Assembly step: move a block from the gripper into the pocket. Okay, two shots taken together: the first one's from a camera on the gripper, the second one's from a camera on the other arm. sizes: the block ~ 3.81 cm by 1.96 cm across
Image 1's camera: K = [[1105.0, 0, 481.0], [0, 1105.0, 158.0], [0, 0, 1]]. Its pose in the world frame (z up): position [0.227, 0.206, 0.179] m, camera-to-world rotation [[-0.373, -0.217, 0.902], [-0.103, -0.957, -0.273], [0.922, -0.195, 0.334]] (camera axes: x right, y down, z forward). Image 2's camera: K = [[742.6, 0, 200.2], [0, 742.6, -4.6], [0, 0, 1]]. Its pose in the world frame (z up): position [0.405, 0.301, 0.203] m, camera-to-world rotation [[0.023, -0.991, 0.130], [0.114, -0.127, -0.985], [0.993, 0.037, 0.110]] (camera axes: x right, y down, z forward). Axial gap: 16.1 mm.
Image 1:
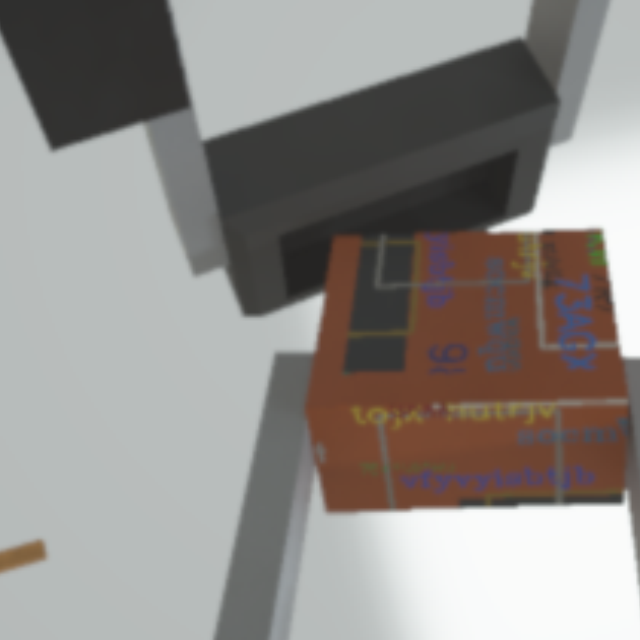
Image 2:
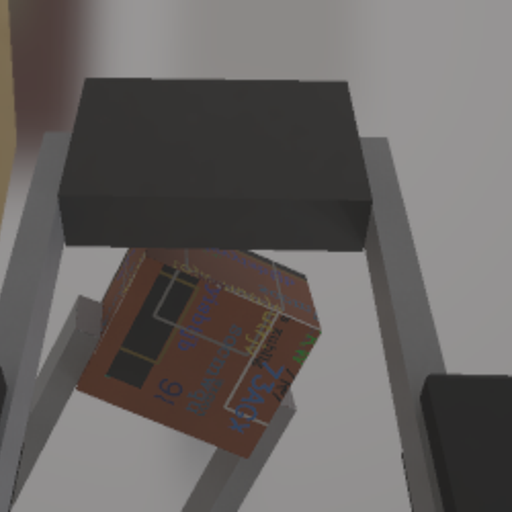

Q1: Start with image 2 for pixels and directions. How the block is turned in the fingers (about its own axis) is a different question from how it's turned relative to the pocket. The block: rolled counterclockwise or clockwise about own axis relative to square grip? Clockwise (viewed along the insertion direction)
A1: counterclockwise
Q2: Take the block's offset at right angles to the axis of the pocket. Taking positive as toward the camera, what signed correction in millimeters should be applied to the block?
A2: -5.5 mm
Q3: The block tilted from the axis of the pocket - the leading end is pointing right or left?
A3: right
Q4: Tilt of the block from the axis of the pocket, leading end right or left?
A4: right
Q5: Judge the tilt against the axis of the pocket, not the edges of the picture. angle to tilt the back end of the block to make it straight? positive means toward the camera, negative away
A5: -24°
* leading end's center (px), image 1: (472, 283)
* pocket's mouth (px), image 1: (401, 224)
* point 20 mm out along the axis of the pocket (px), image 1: (455, 333)
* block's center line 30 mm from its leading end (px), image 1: (470, 445)
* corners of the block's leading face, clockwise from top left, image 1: (334, 236), (604, 227), (601, 328), (350, 336)
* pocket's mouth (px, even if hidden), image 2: (212, 191)
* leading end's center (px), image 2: (231, 266)
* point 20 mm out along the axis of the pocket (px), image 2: (211, 254)
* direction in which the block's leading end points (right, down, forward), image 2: [0.44, -0.88, -0.17]
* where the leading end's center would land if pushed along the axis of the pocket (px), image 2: (233, 213)
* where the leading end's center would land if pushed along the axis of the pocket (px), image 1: (426, 197)
